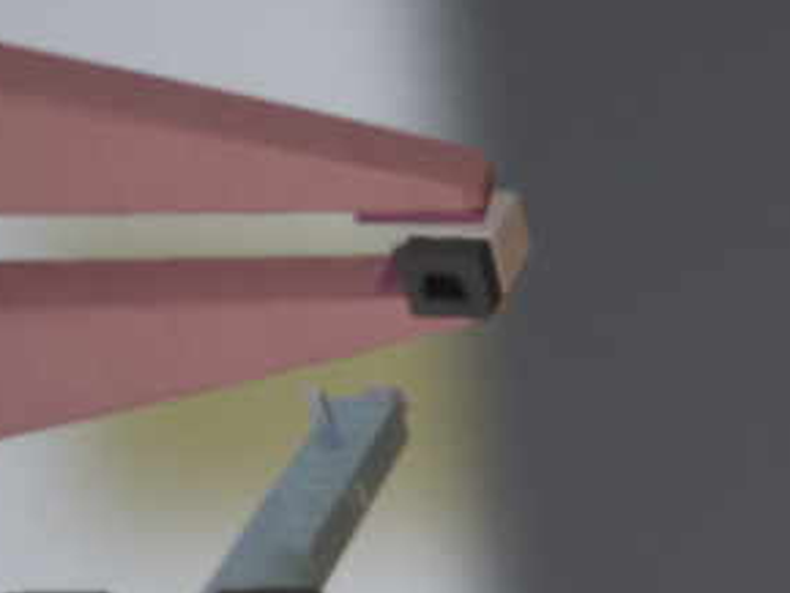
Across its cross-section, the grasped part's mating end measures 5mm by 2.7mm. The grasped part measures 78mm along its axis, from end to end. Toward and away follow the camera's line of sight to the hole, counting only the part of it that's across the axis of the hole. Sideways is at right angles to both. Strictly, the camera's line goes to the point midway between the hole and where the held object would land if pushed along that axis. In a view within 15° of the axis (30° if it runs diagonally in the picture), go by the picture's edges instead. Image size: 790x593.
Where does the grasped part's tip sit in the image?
(385, 395)
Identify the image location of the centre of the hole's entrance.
(444, 287)
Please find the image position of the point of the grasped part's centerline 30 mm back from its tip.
(292, 545)
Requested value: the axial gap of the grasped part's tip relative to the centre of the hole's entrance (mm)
26.3 mm
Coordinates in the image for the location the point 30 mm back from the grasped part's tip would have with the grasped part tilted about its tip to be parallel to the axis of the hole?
(292, 545)
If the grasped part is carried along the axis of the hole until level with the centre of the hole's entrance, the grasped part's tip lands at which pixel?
(447, 297)
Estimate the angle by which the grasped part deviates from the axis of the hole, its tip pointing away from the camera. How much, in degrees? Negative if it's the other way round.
0
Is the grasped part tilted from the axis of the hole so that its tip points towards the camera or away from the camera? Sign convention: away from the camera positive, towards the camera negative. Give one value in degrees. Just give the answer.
0
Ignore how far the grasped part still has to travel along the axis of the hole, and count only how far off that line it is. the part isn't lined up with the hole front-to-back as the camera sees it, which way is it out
back, away from the camera
